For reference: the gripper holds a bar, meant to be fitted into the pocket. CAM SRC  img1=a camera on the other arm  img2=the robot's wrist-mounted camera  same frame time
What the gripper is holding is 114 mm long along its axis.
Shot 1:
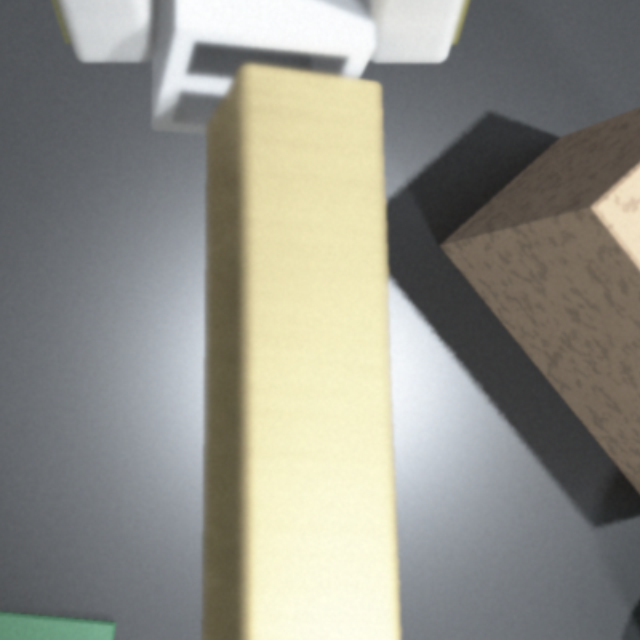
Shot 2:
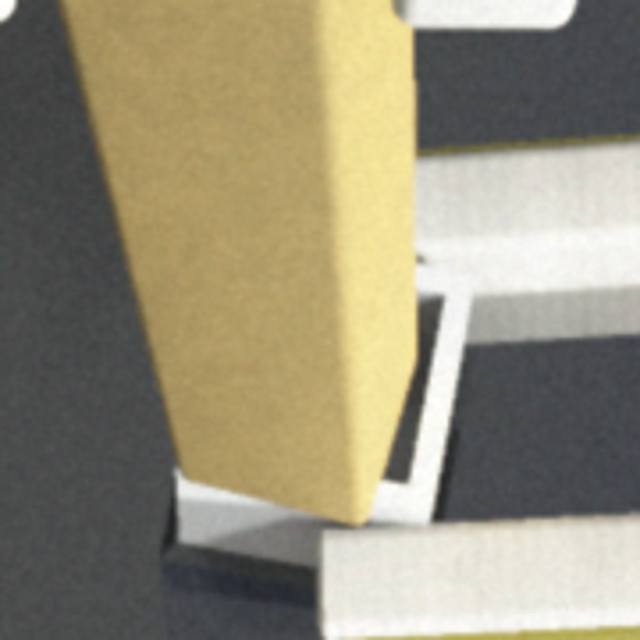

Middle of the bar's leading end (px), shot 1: x=291, y=107
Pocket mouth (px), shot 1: x=257, y=90
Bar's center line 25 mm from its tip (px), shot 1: x=294, y=334
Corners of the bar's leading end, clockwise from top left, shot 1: x=241, y=63, x=384, y=83, x=334, y=145, x=204, y=129
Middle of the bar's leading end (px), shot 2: x=297, y=412
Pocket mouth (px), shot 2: x=326, y=370
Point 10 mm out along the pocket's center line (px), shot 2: x=331, y=326
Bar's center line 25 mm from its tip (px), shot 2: x=282, y=294
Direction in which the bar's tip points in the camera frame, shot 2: [0.11, 0.26, 0.96]
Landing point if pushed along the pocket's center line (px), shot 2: x=297, y=414
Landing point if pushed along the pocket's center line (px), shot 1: x=291, y=101

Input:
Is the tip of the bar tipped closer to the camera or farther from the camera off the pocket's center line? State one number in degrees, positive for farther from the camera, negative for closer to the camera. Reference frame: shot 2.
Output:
0

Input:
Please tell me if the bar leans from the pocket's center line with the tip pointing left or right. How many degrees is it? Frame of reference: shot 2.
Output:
4° right

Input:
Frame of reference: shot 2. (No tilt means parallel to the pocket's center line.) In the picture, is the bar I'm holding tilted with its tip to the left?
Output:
No

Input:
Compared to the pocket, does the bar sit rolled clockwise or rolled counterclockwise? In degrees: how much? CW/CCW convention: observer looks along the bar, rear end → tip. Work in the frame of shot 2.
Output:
5° clockwise

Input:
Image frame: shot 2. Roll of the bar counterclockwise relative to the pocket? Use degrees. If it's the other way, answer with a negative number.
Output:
-5

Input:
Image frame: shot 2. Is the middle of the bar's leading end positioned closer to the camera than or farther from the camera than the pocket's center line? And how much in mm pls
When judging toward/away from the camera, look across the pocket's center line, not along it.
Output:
3.7 mm closer

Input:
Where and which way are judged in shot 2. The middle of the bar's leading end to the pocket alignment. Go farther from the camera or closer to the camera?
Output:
Farther
